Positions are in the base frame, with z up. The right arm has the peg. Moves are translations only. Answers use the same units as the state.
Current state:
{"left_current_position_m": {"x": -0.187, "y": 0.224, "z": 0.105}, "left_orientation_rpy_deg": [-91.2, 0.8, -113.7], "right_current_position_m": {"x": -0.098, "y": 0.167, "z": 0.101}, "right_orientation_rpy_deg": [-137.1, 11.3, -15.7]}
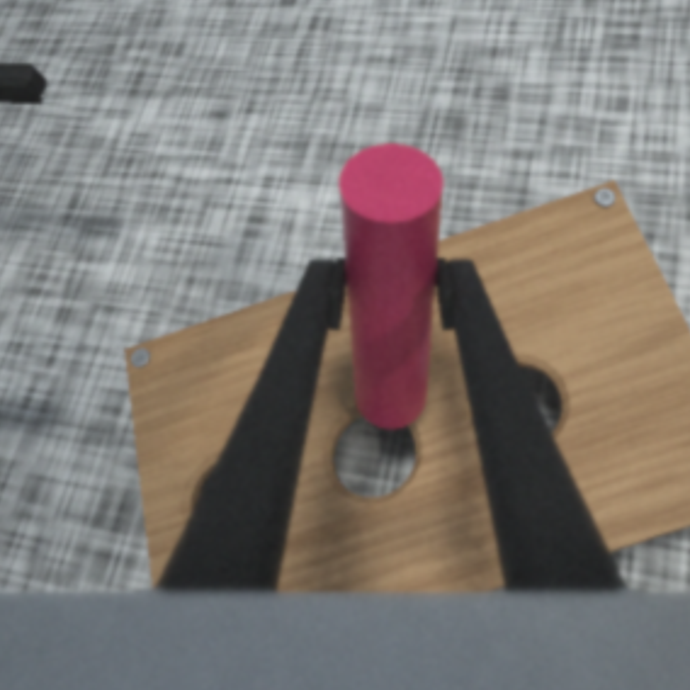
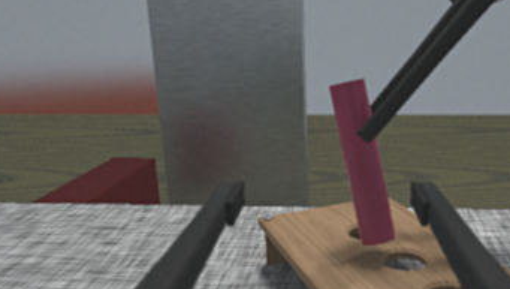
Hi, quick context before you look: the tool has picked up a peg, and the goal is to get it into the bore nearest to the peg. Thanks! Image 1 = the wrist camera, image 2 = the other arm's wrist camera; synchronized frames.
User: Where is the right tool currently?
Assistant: {"x": -0.098, "y": 0.167, "z": 0.101}

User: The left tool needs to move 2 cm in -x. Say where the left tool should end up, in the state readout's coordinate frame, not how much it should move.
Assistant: {"x": -0.207, "y": 0.224, "z": 0.105}
